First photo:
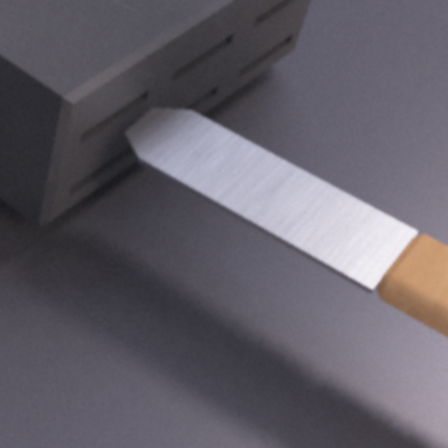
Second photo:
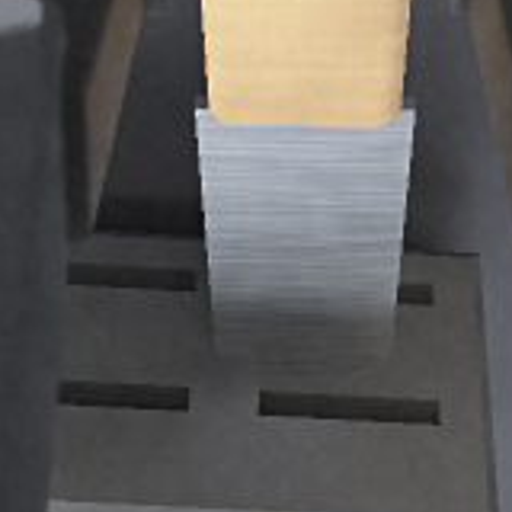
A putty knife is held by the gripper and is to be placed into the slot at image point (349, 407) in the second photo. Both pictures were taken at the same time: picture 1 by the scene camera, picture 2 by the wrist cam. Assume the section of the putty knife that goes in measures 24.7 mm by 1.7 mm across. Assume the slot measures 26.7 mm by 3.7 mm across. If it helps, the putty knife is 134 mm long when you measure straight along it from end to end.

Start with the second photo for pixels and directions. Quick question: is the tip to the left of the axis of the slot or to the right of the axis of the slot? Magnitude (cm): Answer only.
left, 0.79 cm

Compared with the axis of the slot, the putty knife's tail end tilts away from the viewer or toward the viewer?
toward

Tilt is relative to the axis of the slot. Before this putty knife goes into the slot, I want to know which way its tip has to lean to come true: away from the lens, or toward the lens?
Toward the lens

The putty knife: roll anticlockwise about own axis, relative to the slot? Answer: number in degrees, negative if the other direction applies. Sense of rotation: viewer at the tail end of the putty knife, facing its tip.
0

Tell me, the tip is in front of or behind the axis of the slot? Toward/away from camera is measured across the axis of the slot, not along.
behind

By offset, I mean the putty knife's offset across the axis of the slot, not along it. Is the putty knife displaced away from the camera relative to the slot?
Yes

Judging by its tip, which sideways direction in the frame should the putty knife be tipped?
Left

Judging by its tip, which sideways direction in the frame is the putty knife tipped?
Right
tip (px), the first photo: [138, 121]
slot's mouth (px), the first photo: [114, 116]
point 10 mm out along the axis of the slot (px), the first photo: [145, 137]
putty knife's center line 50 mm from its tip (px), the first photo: [312, 216]
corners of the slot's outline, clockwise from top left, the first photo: [81, 134], [149, 89], [146, 100], [79, 145]
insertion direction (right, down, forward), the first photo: [-0.70, -0.55, 0.46]
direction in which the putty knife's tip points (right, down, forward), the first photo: [-0.77, -0.49, 0.40]
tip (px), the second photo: [303, 372]
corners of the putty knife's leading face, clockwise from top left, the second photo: [257, 369], [348, 370], [348, 375], [257, 375]
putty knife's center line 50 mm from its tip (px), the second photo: [304, 199]
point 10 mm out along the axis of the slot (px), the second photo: [359, 378]
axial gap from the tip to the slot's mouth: 0.28 cm
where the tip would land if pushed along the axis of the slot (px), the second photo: [301, 380]
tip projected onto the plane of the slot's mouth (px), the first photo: [130, 115]

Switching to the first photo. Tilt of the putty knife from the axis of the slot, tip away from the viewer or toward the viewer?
toward
